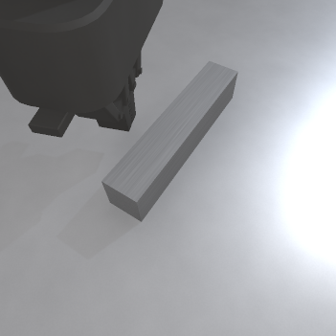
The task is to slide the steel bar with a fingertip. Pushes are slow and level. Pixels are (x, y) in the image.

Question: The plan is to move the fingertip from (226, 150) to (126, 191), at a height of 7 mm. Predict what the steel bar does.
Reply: It slides, and turns clockwise by about 20° (seen from above).
